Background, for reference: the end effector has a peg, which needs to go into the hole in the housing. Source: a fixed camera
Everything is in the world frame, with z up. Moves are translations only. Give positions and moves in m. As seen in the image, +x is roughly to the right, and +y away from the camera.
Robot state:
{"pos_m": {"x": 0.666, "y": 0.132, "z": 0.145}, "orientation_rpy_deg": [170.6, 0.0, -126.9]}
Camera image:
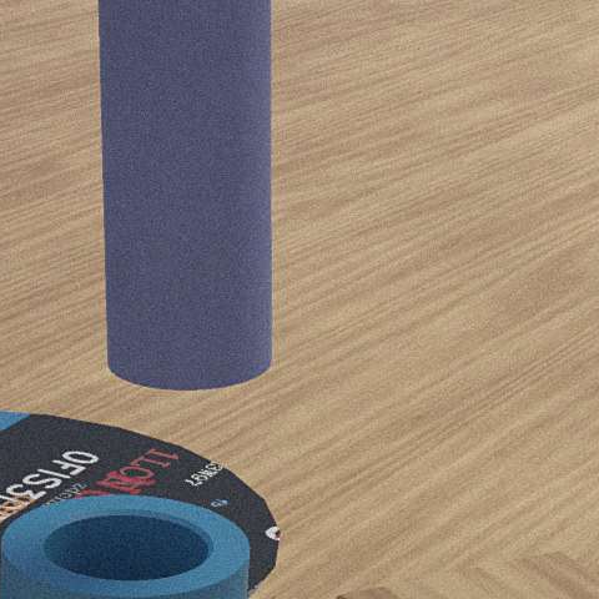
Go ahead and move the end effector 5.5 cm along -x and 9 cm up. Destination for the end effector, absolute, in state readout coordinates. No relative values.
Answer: {"x": 0.611, "y": 0.132, "z": 0.235}

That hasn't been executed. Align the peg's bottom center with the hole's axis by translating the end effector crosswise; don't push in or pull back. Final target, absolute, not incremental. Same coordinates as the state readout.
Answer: {"x": 0.661, "y": 0.130, "z": 0.145}
